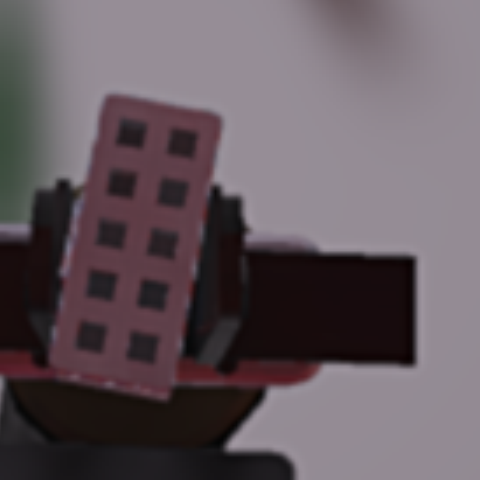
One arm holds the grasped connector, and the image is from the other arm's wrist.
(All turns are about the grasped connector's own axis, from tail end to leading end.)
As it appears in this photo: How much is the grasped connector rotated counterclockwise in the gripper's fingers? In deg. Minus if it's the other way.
-9
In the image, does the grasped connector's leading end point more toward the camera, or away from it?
toward
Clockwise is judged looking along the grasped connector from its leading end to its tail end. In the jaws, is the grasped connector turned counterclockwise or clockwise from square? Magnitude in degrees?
clockwise, 9°
